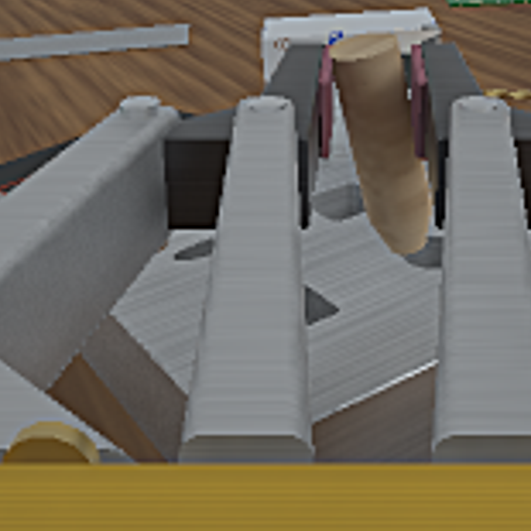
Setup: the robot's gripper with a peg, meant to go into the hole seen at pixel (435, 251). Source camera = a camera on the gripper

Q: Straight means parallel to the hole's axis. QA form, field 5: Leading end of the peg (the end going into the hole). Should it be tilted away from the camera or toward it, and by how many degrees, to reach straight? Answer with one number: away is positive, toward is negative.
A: -5°

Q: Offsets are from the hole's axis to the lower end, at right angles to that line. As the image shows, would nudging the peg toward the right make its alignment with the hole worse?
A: No

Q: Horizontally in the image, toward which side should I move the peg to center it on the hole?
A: The right.

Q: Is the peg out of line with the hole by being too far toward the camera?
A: Yes

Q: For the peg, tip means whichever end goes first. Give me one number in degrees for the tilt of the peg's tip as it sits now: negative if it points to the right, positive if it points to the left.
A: -9°

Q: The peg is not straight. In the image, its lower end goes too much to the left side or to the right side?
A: right

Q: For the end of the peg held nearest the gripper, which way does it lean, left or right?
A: left
